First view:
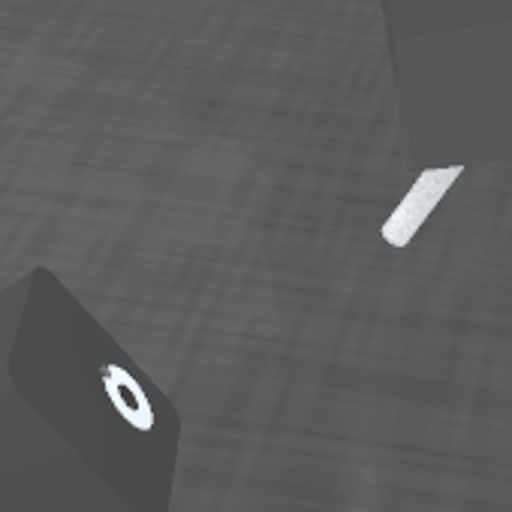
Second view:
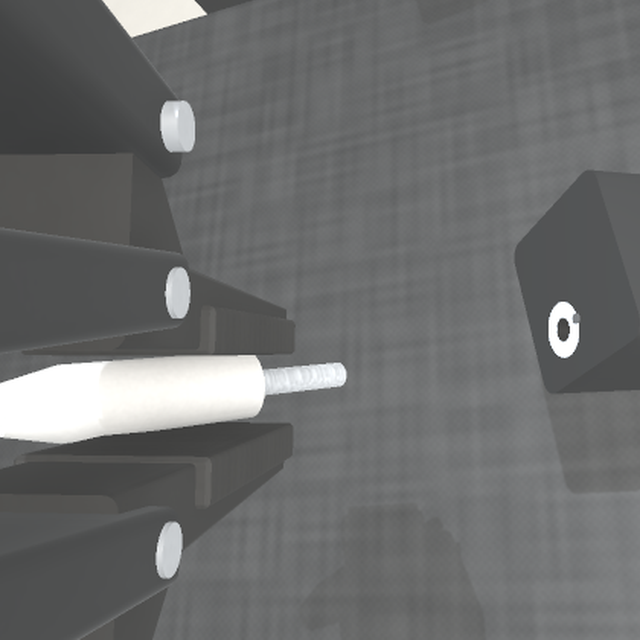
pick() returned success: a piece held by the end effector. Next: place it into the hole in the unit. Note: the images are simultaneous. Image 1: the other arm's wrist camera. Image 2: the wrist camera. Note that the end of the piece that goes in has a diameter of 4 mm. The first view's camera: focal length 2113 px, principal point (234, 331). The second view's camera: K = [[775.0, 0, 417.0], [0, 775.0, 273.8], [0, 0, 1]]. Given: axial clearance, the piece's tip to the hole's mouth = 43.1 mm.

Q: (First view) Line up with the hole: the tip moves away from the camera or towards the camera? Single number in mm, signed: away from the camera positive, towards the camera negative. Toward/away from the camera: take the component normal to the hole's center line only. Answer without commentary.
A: -7.2
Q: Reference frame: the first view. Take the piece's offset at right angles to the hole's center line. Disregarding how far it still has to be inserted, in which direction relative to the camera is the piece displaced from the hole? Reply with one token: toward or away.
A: away
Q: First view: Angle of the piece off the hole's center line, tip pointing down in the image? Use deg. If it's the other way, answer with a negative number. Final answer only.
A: 19
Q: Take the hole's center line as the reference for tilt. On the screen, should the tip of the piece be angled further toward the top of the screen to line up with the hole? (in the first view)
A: Yes
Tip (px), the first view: (390, 240)
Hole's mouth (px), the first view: (128, 397)
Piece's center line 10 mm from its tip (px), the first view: (433, 183)
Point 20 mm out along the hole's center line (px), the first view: (237, 324)
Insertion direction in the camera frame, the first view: [-0.78, 0.52, 0.34]
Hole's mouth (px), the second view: (563, 329)
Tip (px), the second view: (341, 374)
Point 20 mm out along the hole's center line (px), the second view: (468, 330)
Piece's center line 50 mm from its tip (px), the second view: (23, 407)
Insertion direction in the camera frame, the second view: [0.93, 0.02, 0.38]
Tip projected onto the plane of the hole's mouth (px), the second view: (558, 367)
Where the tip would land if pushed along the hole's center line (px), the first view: (152, 398)
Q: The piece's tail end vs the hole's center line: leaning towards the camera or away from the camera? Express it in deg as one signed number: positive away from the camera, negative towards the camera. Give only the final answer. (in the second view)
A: -19
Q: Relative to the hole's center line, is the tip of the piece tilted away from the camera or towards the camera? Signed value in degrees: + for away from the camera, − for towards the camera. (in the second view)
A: 19
